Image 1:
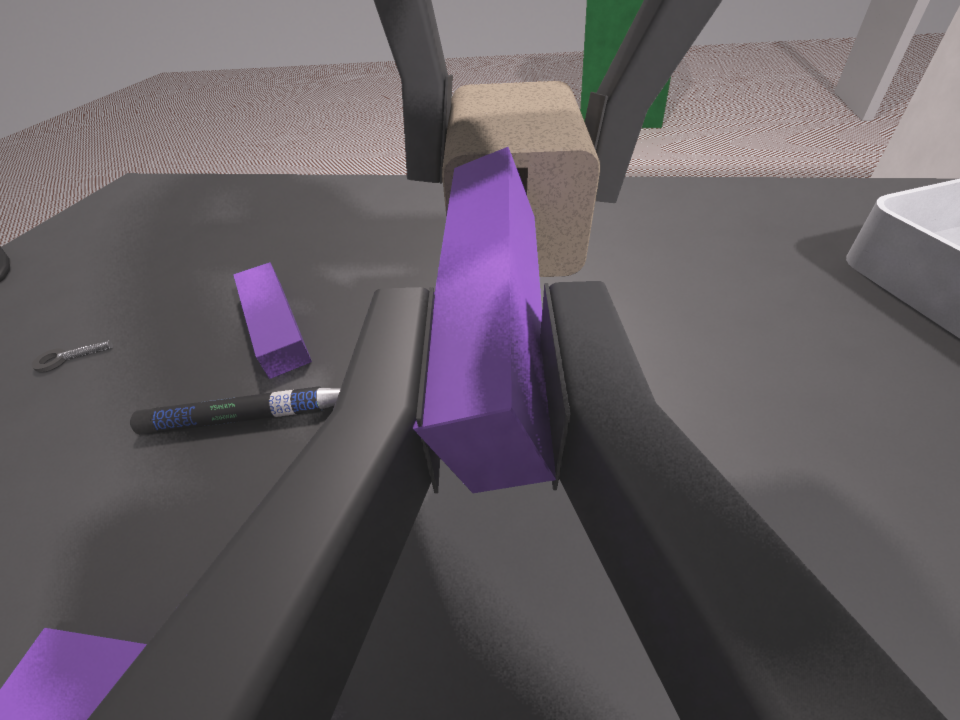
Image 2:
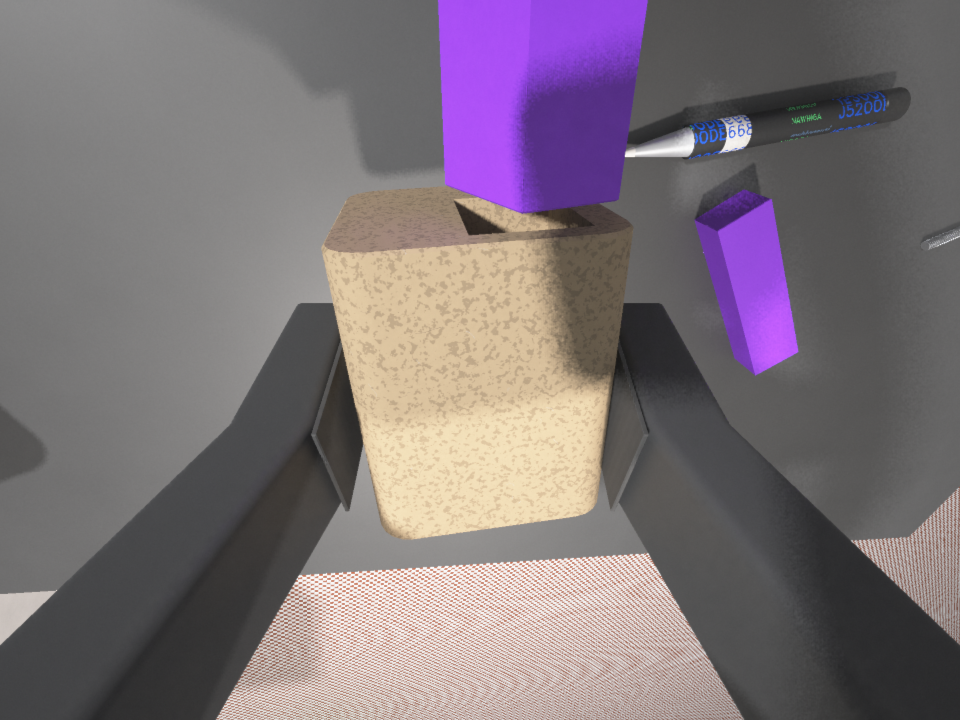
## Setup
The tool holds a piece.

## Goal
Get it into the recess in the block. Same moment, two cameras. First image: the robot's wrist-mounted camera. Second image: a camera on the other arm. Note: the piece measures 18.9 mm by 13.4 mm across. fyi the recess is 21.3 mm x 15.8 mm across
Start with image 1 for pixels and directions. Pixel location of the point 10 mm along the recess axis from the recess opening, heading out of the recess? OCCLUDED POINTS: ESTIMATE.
(496, 230)
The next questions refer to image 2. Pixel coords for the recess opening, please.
(515, 210)
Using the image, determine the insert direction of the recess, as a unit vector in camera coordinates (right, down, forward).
[0.04, 0.86, 0.51]
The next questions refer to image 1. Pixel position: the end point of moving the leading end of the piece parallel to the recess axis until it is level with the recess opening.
(495, 185)
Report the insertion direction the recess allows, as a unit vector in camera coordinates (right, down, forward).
[0.00, -0.74, 0.67]
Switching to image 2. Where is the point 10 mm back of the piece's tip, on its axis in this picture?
(529, 102)
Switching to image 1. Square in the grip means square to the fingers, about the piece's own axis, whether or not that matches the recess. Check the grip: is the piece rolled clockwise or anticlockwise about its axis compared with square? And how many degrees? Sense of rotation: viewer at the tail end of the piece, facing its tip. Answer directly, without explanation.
21° anticlockwise
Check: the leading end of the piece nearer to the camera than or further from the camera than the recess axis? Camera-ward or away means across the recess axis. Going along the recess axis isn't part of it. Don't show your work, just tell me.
Nearer
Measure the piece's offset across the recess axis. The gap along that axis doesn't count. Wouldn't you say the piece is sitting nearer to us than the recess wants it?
Yes
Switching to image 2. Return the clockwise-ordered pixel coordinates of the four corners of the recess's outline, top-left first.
(452, 199), (549, 192), (595, 225), (468, 235)
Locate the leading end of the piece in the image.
(525, 193)
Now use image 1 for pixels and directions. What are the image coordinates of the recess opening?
(496, 208)
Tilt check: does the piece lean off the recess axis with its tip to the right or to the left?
Right
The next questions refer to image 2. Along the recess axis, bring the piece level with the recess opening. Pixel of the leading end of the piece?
(524, 221)
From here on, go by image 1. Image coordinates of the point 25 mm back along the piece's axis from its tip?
(494, 252)
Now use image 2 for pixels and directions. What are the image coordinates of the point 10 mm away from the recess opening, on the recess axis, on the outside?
(515, 132)
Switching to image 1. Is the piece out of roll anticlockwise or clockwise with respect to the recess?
Anticlockwise
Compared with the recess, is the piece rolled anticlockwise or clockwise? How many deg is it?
21° anticlockwise
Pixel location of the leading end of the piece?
(495, 192)
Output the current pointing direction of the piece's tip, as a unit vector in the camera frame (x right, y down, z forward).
[0.04, -0.74, 0.67]
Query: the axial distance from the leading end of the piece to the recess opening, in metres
0.0036
